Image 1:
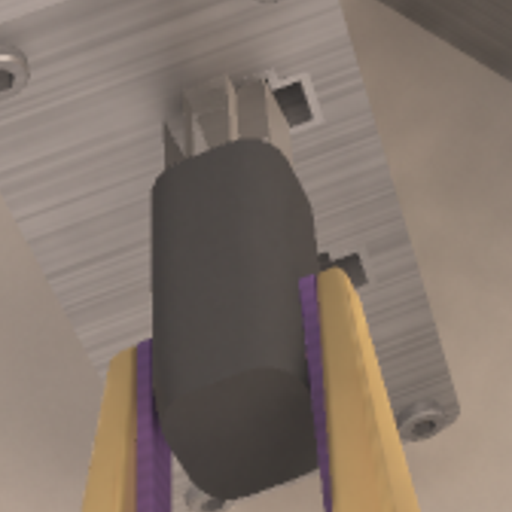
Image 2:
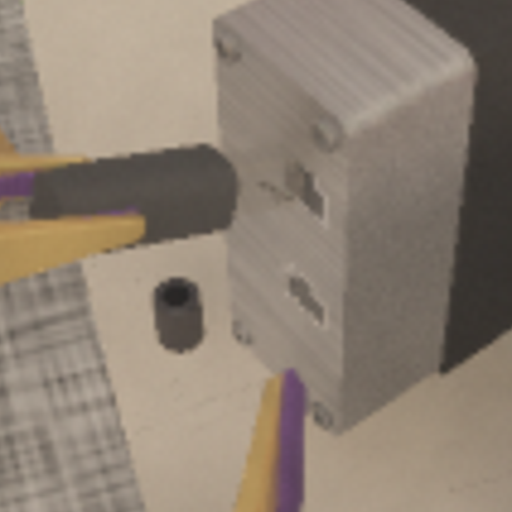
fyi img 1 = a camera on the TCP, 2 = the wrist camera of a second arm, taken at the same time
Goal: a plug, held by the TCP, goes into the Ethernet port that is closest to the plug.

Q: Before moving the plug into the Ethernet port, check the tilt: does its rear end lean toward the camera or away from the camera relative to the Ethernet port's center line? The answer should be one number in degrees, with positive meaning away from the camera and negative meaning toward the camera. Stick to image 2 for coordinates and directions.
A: -9.8

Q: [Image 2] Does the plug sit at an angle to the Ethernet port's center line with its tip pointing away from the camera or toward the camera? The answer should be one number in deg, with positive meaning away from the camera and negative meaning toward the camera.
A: +9.8

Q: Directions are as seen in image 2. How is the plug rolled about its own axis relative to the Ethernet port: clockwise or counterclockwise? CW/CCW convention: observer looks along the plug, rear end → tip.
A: Counterclockwise

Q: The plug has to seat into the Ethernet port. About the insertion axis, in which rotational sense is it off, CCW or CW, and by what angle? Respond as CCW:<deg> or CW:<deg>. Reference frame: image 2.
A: CCW:8.4

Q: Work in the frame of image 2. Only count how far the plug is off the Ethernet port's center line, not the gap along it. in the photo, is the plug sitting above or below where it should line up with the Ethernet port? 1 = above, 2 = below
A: 1

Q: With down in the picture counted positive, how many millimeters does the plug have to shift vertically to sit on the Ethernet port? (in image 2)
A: 4.5 mm

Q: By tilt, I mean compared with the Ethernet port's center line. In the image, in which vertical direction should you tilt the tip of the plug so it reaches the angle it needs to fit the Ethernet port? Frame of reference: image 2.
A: Up

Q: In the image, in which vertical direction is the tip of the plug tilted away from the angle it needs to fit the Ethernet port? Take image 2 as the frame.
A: Down
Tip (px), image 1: (226, 121)
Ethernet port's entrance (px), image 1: (255, 118)
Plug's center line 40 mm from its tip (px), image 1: (242, 365)
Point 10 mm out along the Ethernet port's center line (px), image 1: (279, 187)
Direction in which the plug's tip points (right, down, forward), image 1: [-0.06, -0.48, 0.87]
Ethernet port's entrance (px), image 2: (304, 192)
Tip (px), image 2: (286, 175)
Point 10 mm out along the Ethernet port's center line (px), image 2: (262, 216)
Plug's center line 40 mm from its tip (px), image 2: (93, 207)
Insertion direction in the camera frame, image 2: [0.74, -0.42, 0.52]
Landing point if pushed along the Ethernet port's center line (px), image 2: (294, 170)
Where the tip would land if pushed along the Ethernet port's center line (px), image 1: (221, 107)
